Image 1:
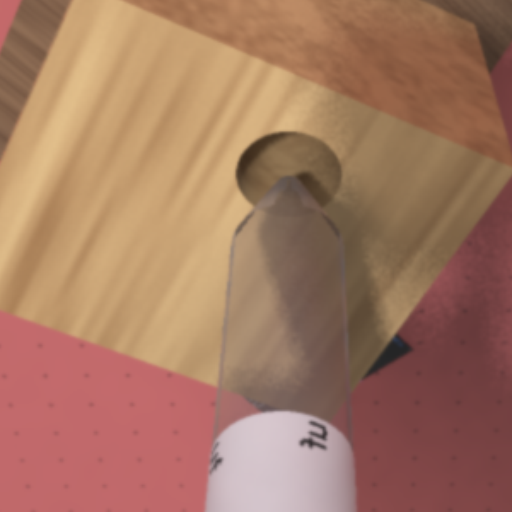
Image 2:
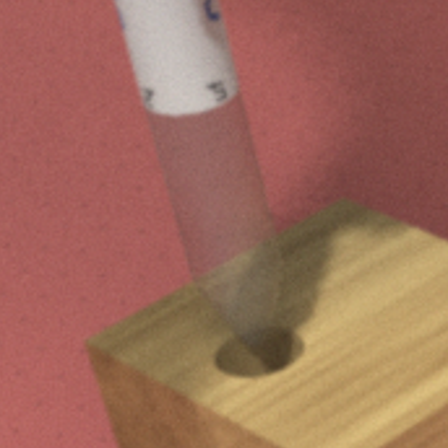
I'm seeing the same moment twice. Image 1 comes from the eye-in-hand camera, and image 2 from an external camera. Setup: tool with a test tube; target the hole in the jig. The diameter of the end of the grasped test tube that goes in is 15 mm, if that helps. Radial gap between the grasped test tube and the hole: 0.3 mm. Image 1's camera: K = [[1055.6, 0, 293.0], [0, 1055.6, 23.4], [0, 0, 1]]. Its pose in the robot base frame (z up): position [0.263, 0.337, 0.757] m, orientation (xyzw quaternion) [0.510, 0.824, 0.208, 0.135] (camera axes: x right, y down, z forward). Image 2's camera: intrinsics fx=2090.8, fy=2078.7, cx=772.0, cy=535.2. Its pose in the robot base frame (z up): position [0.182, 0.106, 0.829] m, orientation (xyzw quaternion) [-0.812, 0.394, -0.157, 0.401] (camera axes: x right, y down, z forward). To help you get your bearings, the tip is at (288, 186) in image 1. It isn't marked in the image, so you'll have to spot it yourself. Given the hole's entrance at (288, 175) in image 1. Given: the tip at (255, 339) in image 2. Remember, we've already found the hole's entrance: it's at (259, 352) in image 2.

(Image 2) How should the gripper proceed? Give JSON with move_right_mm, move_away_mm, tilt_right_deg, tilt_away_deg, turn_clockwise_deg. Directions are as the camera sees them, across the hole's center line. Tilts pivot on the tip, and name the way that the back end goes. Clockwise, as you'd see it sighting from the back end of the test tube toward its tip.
{"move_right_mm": 0.1, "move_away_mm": 0.1, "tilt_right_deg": 0, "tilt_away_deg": 0, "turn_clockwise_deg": 0}
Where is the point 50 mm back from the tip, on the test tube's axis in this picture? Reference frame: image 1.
(281, 485)
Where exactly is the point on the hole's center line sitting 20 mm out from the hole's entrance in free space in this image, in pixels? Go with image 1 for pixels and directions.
(286, 268)
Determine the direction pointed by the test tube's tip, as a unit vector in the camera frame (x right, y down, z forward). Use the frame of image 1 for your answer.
[0.01, -0.48, 0.88]
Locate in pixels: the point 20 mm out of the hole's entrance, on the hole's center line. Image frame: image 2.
(233, 253)
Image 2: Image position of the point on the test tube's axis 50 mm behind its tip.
(186, 75)
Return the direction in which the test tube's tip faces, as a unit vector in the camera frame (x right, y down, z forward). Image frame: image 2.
[0.06, 0.77, 0.63]
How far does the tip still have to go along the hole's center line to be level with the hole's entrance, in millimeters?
2.8 mm
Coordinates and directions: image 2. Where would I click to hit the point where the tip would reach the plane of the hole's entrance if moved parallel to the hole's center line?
(259, 352)
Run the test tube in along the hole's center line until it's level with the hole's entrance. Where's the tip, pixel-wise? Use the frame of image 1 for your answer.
(289, 174)
